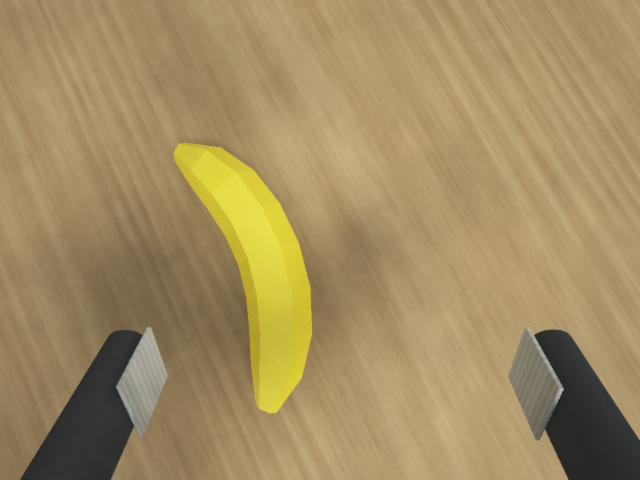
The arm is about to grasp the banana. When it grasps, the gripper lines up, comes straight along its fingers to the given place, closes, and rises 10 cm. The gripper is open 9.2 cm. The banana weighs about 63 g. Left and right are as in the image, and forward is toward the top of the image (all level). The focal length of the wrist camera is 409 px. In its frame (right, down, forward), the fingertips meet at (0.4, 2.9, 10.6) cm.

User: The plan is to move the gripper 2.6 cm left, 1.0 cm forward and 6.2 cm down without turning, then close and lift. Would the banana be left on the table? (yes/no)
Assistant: yes
